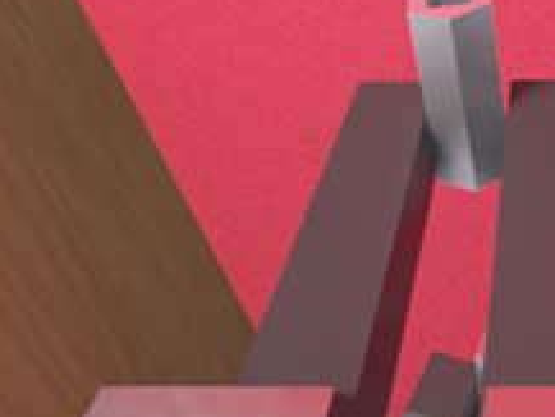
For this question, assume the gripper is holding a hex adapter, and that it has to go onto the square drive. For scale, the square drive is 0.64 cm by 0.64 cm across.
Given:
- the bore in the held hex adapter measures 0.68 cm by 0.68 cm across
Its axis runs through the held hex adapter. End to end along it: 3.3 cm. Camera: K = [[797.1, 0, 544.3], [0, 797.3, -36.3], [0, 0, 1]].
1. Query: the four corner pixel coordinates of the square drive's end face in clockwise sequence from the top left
(485, 328), (515, 335), (505, 363), (473, 356)
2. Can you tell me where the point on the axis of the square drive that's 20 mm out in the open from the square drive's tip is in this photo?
(488, 270)
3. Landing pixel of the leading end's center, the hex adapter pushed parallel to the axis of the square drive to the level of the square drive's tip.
(492, 352)
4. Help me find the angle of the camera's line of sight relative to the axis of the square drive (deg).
39°
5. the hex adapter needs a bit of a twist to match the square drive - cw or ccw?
cw
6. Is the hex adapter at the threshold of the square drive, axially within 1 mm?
no
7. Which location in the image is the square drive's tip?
(495, 345)
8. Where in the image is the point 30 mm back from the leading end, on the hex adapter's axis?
(451, 10)
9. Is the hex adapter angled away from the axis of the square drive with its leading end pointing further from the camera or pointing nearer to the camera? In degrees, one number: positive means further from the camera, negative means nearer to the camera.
2
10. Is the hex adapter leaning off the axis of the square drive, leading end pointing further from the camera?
yes
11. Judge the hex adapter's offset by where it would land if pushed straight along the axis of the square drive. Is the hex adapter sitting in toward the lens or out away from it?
in
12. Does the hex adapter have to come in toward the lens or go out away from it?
out
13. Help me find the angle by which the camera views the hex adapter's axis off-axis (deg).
48°
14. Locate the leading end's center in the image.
(474, 163)
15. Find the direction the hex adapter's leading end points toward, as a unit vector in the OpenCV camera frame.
[0.07, 0.88, 0.47]
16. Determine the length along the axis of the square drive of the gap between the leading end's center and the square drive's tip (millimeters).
45.9 mm
